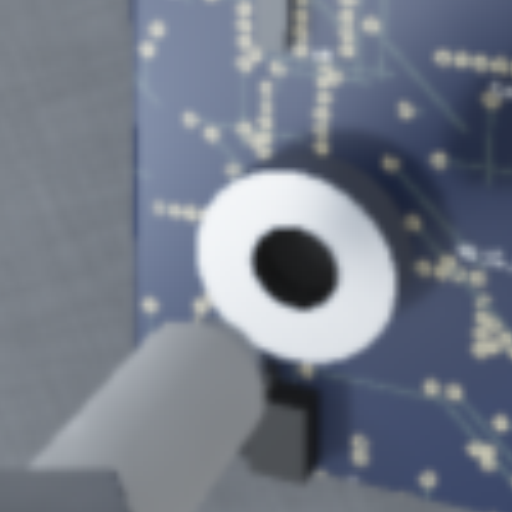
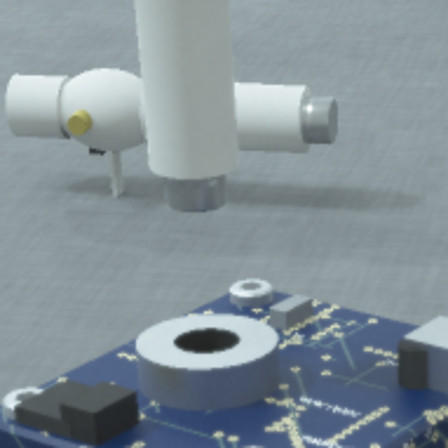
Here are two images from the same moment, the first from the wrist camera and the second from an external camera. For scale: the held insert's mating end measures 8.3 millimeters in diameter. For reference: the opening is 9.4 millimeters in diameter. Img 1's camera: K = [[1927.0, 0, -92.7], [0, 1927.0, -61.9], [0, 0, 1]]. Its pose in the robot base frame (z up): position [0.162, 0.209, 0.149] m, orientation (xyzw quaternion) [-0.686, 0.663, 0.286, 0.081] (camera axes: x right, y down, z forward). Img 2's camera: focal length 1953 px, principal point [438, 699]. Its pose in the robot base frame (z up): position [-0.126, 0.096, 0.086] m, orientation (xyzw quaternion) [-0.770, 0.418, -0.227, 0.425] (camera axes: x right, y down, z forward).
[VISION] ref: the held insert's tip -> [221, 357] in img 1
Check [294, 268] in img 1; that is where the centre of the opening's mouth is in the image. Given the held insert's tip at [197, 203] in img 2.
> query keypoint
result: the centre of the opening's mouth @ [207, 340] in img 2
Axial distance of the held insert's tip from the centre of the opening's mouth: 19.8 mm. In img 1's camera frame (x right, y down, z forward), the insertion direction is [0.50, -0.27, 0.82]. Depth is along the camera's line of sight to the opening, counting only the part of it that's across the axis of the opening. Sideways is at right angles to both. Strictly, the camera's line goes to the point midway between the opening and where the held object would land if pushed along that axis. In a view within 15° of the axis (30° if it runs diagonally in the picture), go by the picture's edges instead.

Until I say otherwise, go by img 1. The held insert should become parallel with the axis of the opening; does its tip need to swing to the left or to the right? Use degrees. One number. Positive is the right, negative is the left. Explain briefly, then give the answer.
Tip at [221, 357]
20 mm back along its center line: [132, 465]
If it were straight, that would be at [132, 465]
The difference has a component of 0.0 px to the right
At about 12.54 px/mm, that's 0.0 / 12.54 = 0.0 mm
Its back end leans asin(0.0 / 20) = 0° that way
Final answer: 0

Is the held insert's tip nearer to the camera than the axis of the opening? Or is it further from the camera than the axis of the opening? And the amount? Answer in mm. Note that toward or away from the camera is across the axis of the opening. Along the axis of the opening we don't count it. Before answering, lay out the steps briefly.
Img 1: tip at [221, 357], opening at [294, 268]
Img 2: tip at [197, 203], opening at [207, 340]
Let g be the gap along the axis, d the offset away from img 1's camera, and s the offset to the right in img 1
s ≈ 0.0 mm
In img 1 it looks 10.5 mm out along the axis: 0.53 g + 0.85 d = 10.5
In img 2 it looks 18.4 mm out along the axis: 0.93 g - 0.11 d - 0.36 s = 18.4
Solving: g = 19.8 mm, d = 0.0 mm
Final answer: 0.0 mm
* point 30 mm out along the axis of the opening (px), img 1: [178, 409]
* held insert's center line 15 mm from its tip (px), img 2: [188, 91]
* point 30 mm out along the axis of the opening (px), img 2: [191, 127]
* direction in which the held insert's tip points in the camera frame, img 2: [0.01, 0.84, 0.54]
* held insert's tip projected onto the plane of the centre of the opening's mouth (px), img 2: [207, 340]
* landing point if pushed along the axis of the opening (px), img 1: [294, 268]

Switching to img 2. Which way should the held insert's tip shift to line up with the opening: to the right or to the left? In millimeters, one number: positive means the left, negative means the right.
0.0
